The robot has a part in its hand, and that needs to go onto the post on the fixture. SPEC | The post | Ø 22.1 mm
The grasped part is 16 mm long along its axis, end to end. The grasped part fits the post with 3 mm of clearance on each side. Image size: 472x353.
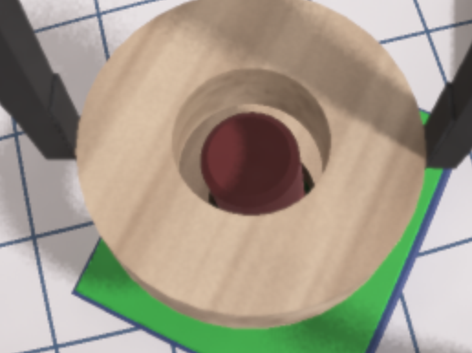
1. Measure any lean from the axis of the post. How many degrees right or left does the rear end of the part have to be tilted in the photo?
7° left.
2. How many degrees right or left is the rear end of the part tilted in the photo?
7° right.
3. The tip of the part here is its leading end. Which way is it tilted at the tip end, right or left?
left
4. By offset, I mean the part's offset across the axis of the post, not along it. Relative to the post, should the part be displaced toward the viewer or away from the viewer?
Away from the viewer
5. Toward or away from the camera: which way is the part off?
Toward the camera
